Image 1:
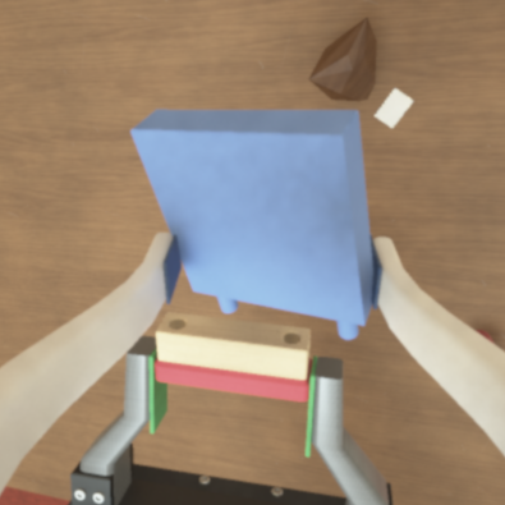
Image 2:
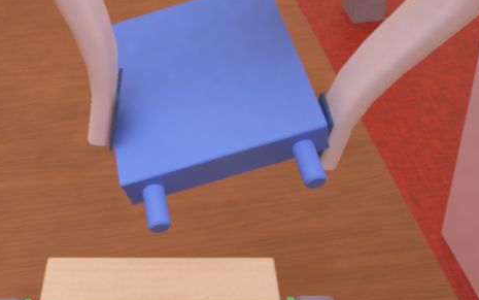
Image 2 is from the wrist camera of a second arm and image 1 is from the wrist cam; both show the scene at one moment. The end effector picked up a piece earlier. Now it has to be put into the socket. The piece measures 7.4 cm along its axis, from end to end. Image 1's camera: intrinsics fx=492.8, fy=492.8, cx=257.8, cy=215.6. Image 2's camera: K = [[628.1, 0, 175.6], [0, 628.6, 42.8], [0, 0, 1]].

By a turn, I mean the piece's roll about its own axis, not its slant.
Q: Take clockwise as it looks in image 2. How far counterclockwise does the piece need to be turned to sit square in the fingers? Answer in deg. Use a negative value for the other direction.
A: -22.8
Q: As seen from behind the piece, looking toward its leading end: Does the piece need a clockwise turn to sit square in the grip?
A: no
